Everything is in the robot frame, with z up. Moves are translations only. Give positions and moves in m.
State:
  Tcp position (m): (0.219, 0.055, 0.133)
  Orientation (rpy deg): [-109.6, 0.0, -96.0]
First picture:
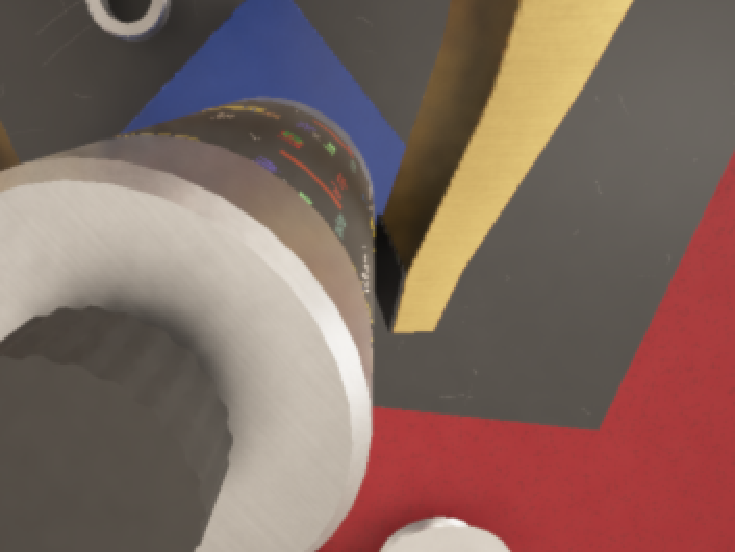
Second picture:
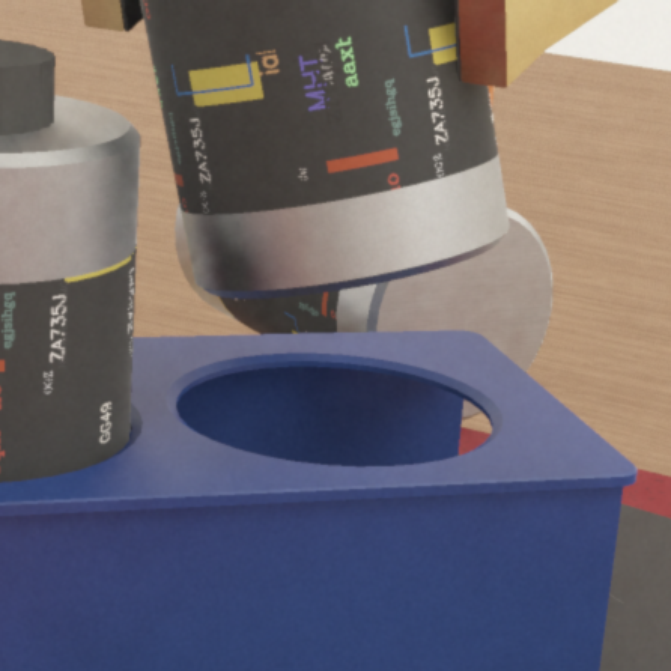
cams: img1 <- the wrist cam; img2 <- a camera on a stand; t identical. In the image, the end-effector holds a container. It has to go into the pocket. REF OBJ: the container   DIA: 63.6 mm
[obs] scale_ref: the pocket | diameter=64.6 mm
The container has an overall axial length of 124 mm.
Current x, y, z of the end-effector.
(0.219, 0.055, 0.133)

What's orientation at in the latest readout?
[-109.6, 0.0, -96.0]

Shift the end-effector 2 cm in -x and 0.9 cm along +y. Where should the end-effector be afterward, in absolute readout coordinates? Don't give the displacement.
(0.199, 0.064, 0.133)
